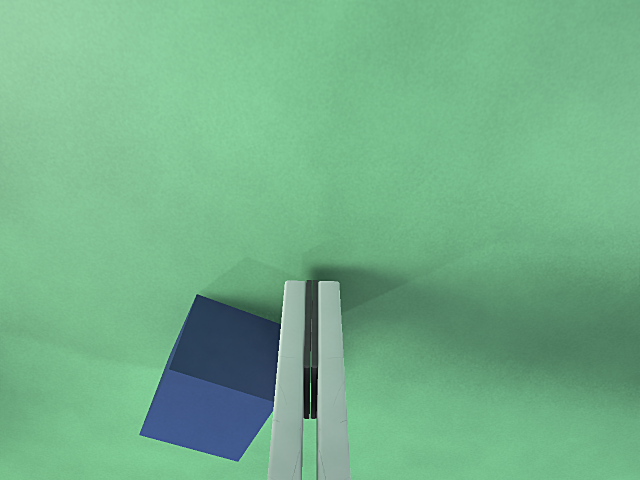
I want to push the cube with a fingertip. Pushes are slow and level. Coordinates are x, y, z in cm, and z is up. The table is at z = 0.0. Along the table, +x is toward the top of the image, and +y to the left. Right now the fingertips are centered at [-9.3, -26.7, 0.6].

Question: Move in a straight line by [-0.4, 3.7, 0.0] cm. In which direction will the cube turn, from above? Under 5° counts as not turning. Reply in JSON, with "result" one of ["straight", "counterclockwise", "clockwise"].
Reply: {"result": "counterclockwise"}

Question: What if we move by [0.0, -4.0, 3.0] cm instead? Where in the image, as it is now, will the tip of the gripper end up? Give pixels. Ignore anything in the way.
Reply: [492, 395]

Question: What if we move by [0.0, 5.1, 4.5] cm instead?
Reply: [43, 460]

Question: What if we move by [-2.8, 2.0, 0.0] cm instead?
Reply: [249, 375]
